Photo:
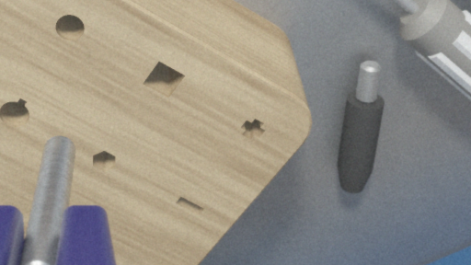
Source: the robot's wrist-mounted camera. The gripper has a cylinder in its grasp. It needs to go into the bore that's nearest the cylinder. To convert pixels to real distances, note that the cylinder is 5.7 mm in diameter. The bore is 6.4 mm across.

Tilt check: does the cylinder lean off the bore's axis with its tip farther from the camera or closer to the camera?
Farther
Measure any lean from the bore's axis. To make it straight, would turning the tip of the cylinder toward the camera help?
Yes
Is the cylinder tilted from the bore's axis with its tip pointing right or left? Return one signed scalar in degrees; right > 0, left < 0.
-1
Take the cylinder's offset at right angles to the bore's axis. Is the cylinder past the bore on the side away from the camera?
Yes
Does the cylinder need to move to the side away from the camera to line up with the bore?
No
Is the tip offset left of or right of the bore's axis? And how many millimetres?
3.3 mm right
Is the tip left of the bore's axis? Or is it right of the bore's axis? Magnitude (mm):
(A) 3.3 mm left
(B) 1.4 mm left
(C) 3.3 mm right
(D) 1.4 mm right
C
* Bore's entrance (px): [70, 27]
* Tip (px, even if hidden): [59, 149]
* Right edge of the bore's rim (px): [84, 31]
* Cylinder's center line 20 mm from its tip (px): [49, 209]
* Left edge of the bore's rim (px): [55, 24]
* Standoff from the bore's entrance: 42.8 mm
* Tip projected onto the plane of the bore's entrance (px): [82, 38]
